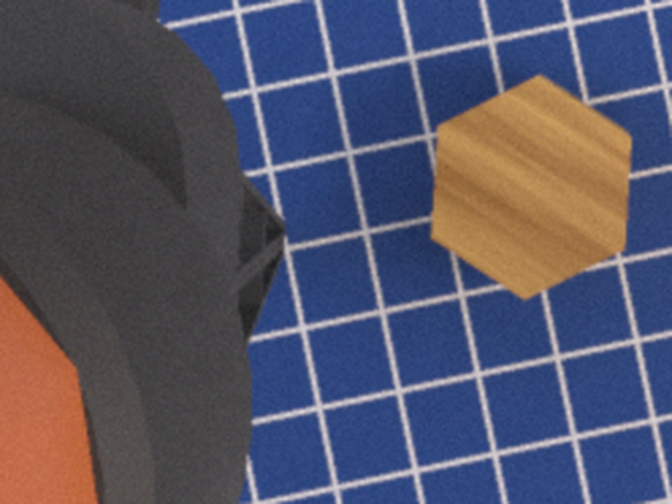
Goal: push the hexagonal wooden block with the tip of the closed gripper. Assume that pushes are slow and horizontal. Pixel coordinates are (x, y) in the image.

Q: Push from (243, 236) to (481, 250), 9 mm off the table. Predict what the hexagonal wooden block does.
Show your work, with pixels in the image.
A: In the image, it goes mostly right.
The center of mass is at (533, 181).
The push's line passes below the center of mass.
Pushing right, below the center of mass, turns it counterclockwise.
Answer: It slides, and turns counterclockwise by about 20° (seen from above).
